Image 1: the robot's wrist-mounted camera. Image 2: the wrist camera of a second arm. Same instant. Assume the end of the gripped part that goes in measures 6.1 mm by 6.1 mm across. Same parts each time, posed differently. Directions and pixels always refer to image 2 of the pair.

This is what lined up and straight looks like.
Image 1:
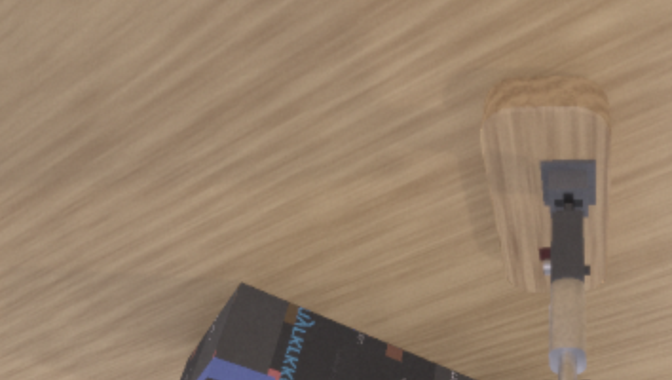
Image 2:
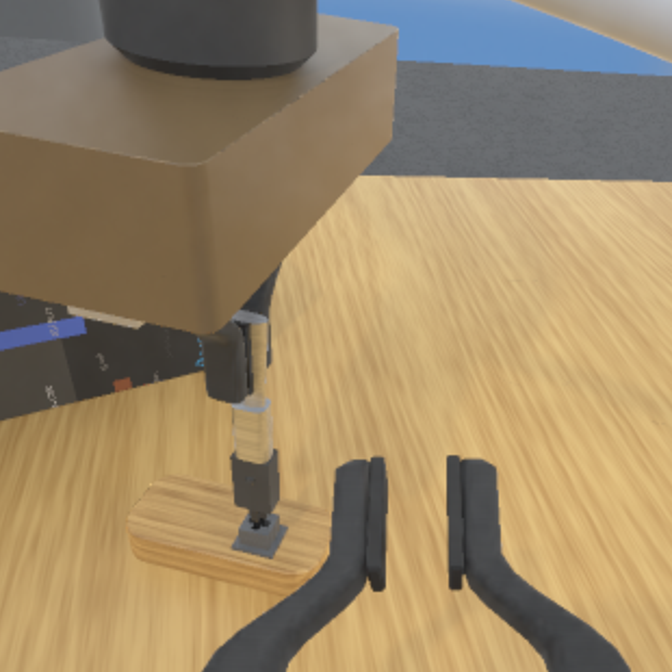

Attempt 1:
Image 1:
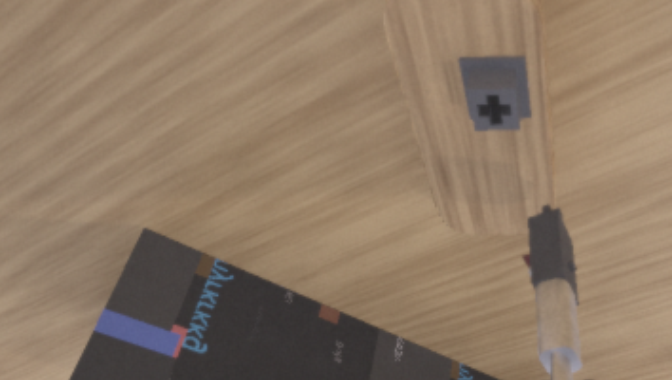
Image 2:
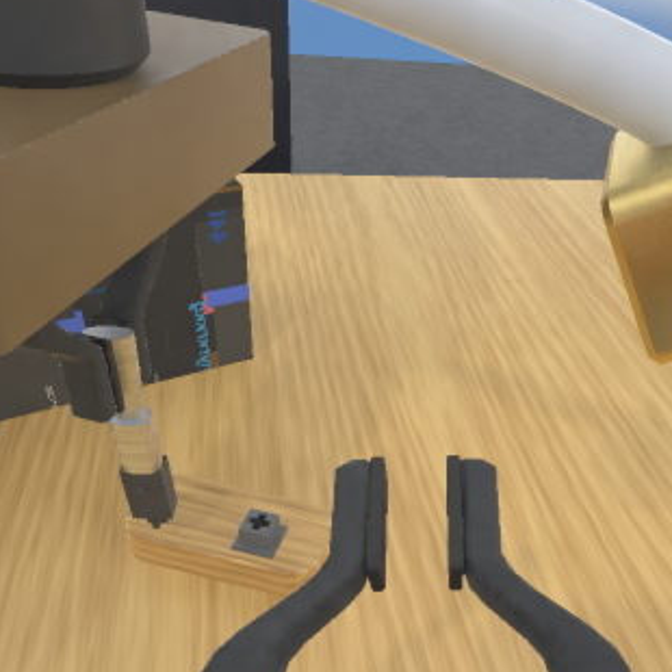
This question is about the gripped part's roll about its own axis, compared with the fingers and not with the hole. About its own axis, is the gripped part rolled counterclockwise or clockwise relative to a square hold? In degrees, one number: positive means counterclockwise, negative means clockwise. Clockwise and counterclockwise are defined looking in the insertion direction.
15.6
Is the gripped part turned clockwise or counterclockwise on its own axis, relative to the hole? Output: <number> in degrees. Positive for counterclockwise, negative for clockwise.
15.6
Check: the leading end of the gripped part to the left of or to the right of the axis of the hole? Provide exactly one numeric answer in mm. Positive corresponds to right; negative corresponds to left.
-29.7
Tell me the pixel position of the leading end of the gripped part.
(158, 521)
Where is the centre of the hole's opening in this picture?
(259, 521)
